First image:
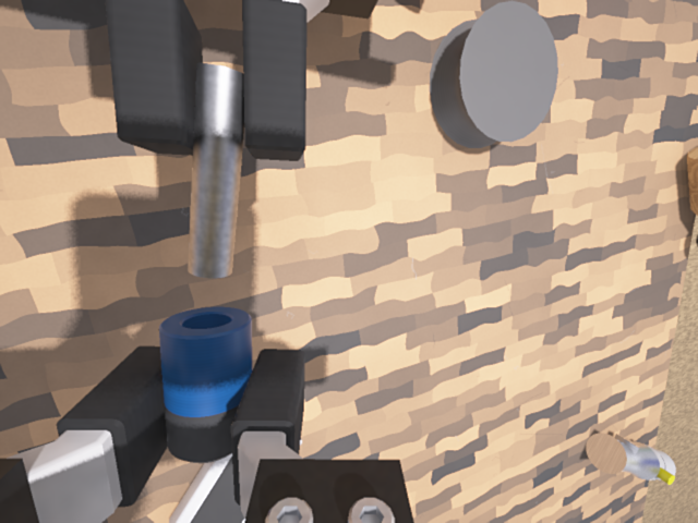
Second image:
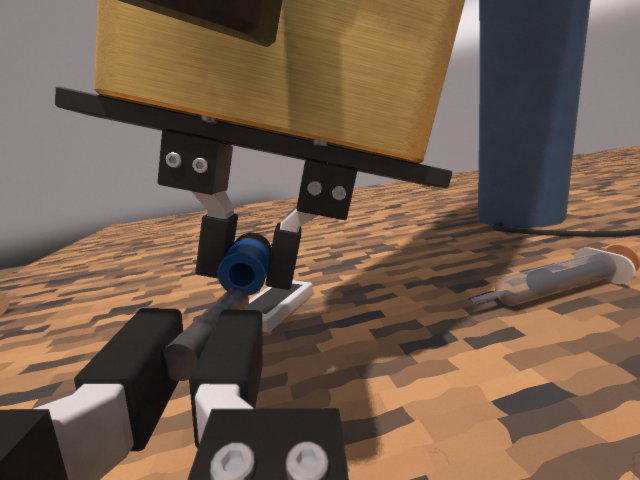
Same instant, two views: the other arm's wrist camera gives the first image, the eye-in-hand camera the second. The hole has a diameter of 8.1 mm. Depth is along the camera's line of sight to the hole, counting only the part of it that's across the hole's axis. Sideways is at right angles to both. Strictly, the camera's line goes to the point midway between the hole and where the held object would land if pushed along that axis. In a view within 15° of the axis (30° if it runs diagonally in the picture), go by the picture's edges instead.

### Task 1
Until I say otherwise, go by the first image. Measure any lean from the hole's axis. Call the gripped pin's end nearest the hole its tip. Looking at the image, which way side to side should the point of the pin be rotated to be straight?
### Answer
Right
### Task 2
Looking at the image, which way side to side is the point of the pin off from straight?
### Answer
Left
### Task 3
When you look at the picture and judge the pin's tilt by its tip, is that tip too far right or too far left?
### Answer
The tip is too far left.
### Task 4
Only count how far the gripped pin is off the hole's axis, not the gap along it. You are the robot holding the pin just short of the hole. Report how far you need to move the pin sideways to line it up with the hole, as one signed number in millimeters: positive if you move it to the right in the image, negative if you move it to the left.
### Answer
-0.9 mm
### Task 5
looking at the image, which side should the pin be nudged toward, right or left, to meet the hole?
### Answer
left
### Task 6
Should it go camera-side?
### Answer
Yes.
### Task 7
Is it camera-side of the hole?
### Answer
No.
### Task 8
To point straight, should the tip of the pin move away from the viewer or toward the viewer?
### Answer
toward
